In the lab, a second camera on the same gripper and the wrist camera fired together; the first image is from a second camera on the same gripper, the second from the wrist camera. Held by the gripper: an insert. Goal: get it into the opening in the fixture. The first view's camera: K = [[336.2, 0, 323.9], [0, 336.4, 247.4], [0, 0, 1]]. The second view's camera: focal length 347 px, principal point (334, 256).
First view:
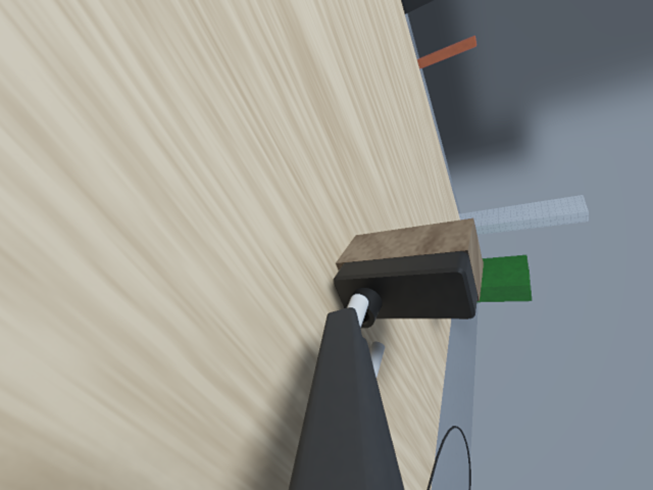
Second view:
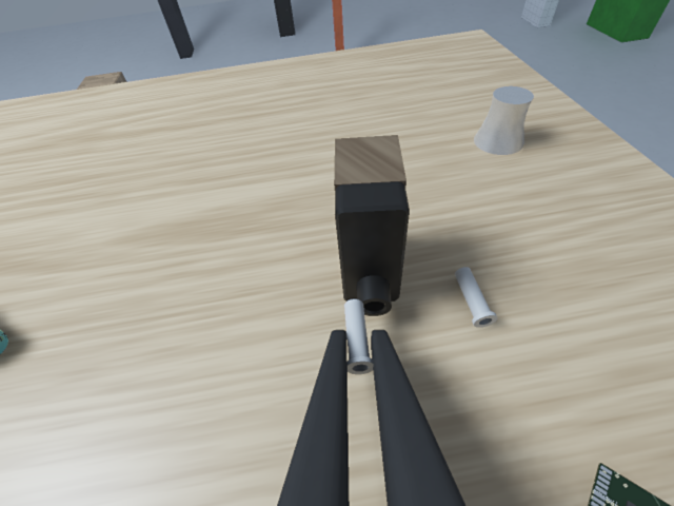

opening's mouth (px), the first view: (359, 316)
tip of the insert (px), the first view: (359, 301)
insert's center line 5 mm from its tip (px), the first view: (356, 308)
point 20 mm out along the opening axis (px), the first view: (344, 345)
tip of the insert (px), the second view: (353, 305)
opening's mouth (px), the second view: (374, 307)
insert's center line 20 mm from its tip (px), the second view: (357, 343)
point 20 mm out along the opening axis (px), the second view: (377, 347)
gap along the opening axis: 0.6 mm
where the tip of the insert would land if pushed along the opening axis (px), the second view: (353, 304)
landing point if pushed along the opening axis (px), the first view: (360, 300)
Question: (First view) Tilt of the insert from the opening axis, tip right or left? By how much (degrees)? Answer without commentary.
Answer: 5° left
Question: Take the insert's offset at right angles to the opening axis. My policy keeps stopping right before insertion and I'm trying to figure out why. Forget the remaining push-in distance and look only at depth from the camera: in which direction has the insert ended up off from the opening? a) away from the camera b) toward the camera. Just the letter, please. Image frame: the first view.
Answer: b
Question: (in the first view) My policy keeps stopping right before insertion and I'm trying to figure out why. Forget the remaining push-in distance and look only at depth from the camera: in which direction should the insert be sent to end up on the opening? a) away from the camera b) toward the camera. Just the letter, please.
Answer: a
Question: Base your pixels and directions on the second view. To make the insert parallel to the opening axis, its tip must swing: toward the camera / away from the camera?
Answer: toward
